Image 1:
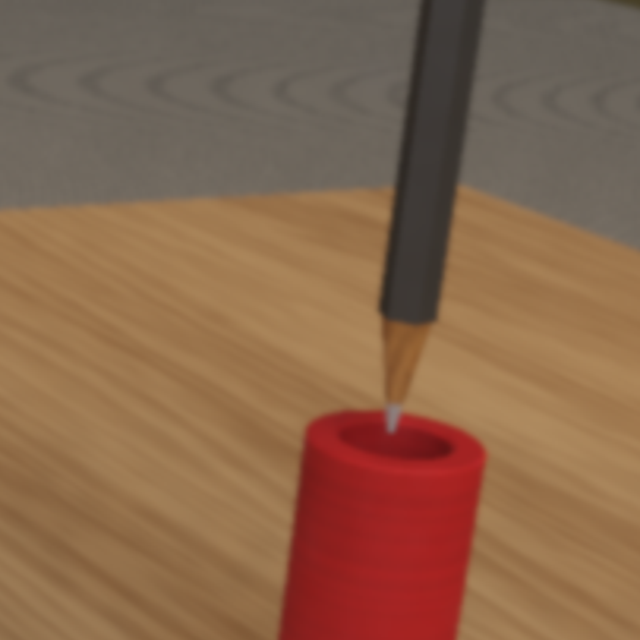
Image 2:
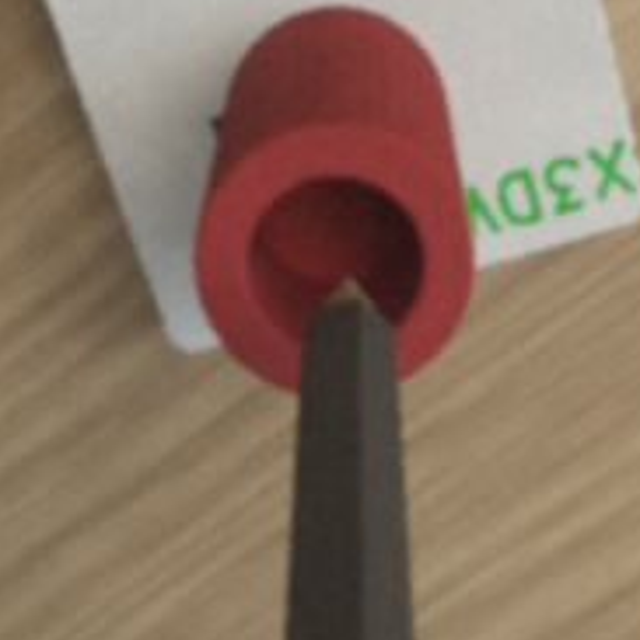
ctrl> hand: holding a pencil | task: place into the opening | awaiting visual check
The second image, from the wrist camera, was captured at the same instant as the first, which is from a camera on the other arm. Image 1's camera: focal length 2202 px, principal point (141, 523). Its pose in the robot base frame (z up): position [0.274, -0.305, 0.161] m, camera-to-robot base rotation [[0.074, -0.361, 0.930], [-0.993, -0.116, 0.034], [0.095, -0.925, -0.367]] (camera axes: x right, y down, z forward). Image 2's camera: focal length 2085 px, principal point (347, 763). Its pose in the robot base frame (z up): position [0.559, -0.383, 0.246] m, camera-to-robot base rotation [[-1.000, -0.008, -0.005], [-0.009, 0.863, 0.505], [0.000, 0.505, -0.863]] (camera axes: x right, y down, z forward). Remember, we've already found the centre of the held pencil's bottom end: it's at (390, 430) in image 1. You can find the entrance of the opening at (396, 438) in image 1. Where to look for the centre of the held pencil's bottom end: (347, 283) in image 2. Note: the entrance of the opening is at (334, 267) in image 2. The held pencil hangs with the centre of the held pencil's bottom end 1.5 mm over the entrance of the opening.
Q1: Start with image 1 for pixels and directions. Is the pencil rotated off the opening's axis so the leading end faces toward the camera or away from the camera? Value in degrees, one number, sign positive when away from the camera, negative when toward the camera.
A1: 0
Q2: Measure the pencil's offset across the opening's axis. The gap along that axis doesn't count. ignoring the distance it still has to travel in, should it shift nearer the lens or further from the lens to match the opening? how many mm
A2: further from the lens, 1 mm
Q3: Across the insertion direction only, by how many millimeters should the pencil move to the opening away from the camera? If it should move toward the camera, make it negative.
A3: +1 mm
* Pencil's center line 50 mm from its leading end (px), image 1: (444, 60)
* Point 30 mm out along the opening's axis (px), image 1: (427, 223)
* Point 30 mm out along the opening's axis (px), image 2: (331, 385)
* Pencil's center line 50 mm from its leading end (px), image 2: (347, 509)
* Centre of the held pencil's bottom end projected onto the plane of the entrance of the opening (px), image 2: (347, 278)
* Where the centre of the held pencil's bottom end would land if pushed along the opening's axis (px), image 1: (389, 440)
